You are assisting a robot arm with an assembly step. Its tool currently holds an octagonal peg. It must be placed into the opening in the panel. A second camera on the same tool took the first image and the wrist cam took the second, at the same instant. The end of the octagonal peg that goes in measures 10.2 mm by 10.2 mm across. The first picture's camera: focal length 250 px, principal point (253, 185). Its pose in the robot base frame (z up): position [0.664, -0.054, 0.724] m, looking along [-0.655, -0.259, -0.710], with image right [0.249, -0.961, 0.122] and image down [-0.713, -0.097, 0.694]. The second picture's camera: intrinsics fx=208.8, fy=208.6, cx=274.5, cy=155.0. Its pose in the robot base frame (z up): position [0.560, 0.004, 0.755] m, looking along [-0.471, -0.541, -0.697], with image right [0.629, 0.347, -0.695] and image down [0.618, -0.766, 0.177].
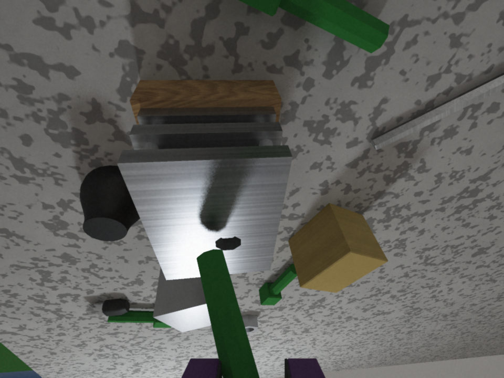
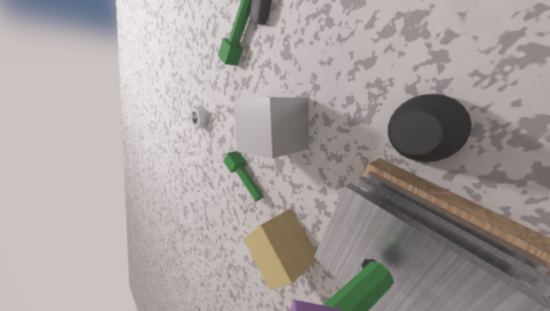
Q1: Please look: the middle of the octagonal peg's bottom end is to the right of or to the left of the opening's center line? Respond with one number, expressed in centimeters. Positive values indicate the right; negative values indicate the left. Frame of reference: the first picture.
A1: -0.75

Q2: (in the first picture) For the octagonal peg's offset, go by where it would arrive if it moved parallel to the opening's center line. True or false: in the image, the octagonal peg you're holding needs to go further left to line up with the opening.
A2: False

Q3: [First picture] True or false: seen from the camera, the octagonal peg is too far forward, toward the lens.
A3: True

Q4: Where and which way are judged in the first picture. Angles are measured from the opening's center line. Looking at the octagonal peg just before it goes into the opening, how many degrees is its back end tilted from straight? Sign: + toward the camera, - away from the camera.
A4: -9°

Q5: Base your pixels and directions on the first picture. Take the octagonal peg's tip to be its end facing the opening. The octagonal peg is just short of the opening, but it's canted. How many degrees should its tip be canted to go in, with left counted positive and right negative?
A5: -13°

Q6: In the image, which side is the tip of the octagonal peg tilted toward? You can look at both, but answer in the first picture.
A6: Left

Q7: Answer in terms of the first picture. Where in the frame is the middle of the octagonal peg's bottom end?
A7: (209, 254)

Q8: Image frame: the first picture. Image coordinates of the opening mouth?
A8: (228, 243)

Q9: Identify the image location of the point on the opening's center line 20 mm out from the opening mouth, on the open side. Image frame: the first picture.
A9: (231, 290)

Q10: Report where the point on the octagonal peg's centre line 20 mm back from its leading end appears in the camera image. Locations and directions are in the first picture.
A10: (223, 308)

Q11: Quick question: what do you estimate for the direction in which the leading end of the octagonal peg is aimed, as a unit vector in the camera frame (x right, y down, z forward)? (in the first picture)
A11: [-0.33, -0.77, 0.54]

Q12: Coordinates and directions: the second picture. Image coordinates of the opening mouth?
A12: (373, 270)

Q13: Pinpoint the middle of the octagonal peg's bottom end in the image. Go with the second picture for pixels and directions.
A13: (382, 273)

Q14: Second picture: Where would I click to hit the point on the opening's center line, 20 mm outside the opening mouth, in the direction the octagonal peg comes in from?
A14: (355, 298)

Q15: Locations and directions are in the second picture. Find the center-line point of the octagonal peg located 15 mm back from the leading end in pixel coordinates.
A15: (359, 295)

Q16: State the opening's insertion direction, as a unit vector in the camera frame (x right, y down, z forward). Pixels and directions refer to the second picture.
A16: [0.70, -0.18, 0.70]

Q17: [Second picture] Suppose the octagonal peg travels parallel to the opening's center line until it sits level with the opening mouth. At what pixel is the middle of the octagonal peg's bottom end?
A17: (387, 264)

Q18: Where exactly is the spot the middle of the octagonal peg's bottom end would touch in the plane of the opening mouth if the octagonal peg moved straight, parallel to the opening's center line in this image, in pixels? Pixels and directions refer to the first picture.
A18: (209, 240)

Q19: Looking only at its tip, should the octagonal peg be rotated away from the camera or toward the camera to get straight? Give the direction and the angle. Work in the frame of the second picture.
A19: Away from the camera, 13°

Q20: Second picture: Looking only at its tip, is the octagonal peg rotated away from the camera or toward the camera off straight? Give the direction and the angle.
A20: Toward the camera, 13°

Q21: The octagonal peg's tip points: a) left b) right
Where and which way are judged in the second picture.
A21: b

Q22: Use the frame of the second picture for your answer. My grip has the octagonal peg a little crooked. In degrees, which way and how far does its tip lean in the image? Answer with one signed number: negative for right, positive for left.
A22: -10°
